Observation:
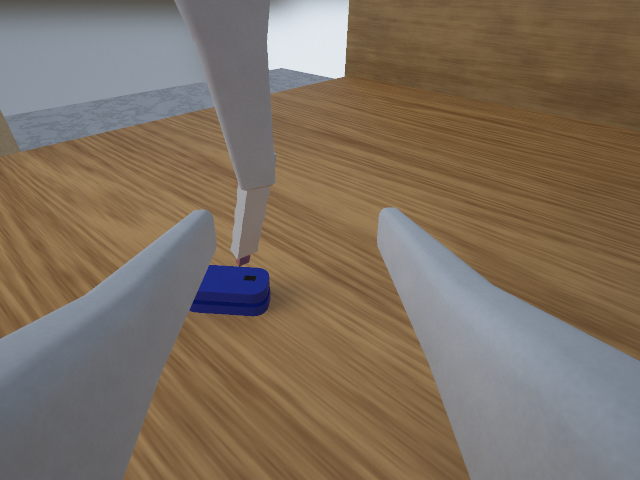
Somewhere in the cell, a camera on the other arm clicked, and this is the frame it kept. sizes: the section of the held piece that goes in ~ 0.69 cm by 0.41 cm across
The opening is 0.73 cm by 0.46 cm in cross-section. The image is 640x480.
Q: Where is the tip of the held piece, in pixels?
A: (242, 262)
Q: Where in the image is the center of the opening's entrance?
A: (250, 278)
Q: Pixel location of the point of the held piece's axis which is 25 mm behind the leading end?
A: (246, 235)
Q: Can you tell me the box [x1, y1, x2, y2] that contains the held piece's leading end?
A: [235, 257, 249, 266]
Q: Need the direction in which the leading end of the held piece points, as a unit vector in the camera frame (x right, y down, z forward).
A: [-0.26, 0.62, 0.74]
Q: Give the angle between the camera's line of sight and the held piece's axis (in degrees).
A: 36
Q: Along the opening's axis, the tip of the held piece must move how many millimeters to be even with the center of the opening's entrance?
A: 16.9 mm
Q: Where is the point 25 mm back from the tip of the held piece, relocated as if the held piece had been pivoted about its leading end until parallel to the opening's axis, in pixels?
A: (237, 227)
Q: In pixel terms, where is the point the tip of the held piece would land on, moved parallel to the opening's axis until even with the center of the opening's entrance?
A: (245, 283)
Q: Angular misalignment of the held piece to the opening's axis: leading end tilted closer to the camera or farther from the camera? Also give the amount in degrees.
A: 17° farther
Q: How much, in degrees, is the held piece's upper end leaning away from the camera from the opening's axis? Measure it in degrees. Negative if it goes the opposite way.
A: -17
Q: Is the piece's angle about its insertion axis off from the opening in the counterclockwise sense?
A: Yes.
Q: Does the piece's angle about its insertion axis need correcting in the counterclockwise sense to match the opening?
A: No.
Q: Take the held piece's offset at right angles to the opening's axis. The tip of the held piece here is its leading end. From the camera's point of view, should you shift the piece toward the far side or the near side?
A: The far side
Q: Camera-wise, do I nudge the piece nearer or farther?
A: farther
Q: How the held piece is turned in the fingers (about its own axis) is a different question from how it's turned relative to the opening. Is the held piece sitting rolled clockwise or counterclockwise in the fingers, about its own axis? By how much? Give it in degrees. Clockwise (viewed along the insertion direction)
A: Hard to tell from this view: probably between 13° counterclockwise and 46° counterclockwise. I'd look again from closer, or from another side.
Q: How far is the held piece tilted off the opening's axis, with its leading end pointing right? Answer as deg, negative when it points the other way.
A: -10
